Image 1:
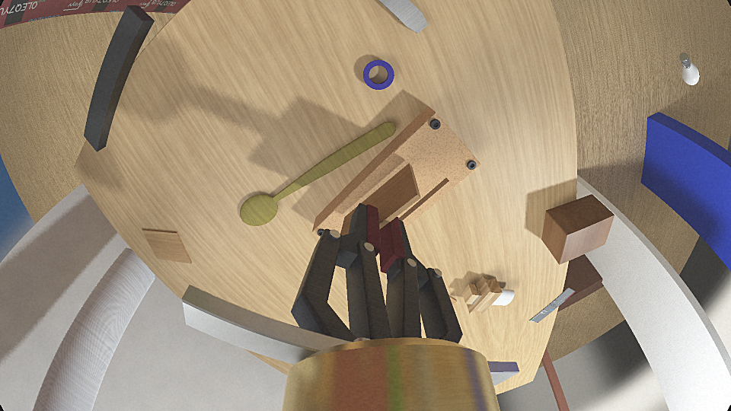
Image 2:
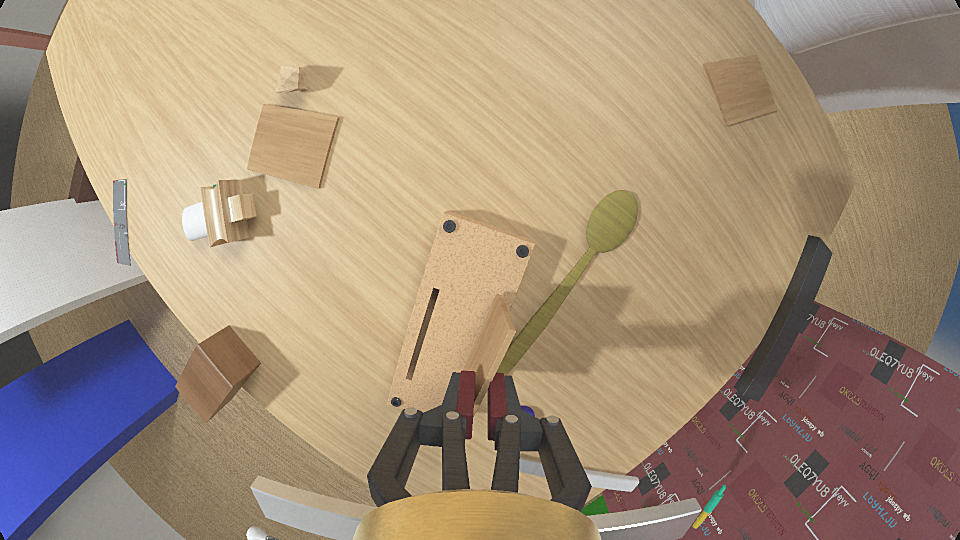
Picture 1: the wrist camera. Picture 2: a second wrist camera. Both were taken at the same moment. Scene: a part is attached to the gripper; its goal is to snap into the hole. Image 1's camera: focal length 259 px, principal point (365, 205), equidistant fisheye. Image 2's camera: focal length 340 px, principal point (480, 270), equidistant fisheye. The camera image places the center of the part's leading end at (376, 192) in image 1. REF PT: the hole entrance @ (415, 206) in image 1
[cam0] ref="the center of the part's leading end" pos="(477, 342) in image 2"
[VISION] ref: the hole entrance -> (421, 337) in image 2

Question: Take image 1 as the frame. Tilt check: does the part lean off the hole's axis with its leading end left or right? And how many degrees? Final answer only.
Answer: 3 degrees right
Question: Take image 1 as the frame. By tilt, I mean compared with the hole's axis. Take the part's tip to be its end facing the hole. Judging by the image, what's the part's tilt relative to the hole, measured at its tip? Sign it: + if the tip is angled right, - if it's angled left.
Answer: 3°
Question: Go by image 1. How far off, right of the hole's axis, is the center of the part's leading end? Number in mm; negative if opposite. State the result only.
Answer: -25.2
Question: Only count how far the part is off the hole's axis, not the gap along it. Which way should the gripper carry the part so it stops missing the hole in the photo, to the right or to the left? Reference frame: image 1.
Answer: It should carry it to the right.
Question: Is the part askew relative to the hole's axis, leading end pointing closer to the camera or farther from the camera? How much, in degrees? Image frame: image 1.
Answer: 4 degrees farther
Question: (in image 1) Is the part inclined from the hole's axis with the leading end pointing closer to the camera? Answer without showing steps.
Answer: No
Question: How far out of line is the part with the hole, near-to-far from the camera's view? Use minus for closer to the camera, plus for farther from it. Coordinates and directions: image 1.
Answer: -20.0 mm
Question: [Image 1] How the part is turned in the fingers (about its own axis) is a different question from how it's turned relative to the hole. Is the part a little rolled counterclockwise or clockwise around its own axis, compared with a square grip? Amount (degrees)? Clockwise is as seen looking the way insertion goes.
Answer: 18 degrees clockwise
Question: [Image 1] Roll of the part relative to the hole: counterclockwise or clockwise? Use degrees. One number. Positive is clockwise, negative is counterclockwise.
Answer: 3
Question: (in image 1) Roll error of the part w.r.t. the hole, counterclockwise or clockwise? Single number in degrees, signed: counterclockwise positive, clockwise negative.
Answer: -3
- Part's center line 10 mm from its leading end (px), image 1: (376, 199)
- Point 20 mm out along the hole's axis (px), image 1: (420, 222)
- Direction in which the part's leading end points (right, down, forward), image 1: [0.06, -0.48, 0.87]
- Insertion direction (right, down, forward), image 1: [0.00, -0.54, 0.84]
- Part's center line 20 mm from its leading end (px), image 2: (480, 360)
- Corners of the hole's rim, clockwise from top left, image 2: (433, 287), (439, 289), (411, 380), (405, 378)
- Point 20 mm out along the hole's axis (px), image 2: (414, 353)
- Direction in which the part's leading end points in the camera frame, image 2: [-0.07, -0.26, 0.96]
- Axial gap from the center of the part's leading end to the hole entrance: 3.8 mm
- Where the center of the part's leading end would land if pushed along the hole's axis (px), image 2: (477, 339)
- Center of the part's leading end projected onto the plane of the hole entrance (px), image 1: (376, 190)
